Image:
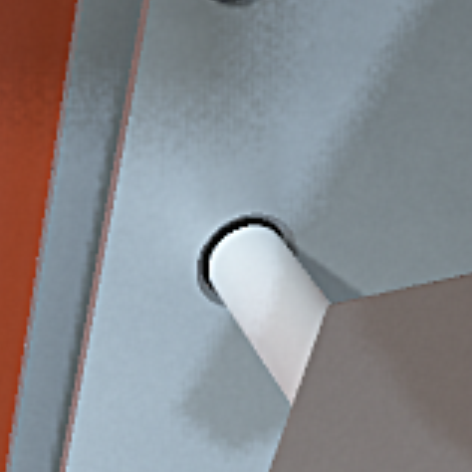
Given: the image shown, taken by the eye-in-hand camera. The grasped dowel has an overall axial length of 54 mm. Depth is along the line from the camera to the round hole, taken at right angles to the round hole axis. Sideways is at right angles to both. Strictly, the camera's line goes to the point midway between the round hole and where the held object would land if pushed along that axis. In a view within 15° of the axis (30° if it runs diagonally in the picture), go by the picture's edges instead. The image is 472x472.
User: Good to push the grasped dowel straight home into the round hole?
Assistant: Yes. It's lined up and straight, so push it straight in.
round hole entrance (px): (246, 262)
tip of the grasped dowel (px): (247, 262)

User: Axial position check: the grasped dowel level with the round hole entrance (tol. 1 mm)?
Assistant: yes
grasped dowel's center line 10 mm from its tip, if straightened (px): (287, 319)
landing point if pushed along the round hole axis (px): (246, 261)
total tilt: 0 deg
